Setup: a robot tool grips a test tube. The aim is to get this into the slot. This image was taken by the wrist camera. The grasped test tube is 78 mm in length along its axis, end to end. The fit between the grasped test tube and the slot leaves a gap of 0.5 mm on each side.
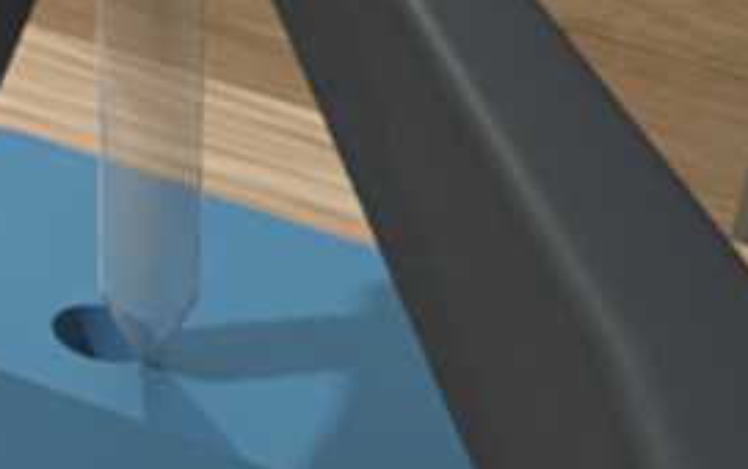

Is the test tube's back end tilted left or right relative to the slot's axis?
Left

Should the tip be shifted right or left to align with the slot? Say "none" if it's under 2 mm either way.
Left

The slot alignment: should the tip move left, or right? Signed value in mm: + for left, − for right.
+5

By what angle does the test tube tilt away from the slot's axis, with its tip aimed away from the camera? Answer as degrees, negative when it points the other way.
+15.0

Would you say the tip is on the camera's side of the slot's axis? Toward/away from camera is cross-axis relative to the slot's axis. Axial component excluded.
Yes

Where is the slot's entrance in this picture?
[104, 333]

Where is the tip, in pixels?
[149, 355]

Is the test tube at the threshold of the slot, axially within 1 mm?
Yes

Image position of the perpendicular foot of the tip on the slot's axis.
[105, 328]

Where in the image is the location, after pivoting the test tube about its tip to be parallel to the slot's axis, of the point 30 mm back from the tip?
[207, 77]

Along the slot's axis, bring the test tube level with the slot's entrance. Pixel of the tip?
[148, 359]
